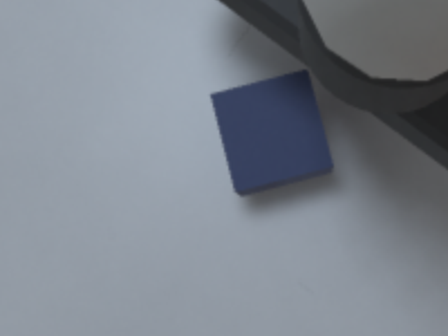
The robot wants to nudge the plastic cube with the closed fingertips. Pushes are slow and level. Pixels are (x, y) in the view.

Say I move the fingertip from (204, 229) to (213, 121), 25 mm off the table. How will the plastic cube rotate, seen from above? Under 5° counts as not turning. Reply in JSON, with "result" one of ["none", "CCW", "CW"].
{"result": "CW"}
